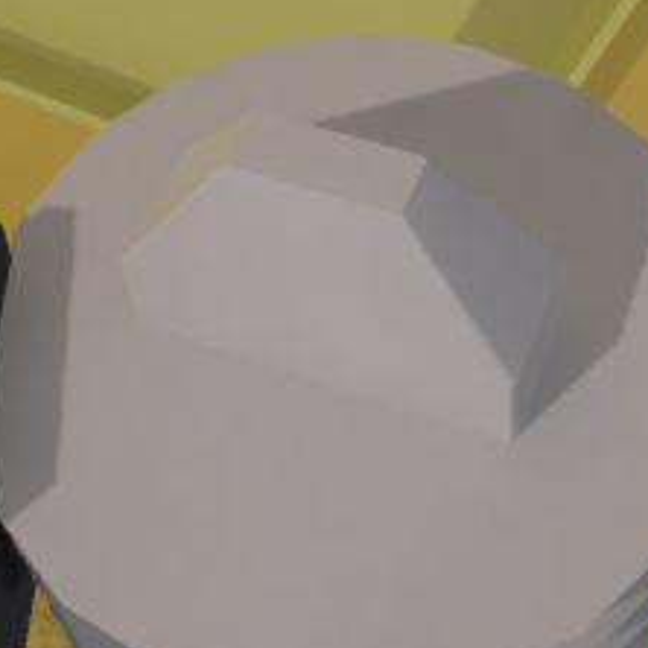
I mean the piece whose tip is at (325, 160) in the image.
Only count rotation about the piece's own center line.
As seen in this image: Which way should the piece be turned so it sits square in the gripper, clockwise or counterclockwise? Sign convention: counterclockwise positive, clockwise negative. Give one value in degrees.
22

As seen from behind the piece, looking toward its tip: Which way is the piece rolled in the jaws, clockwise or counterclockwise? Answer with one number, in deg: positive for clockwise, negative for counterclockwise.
-22

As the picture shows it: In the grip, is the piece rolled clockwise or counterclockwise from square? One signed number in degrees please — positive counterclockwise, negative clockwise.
-22
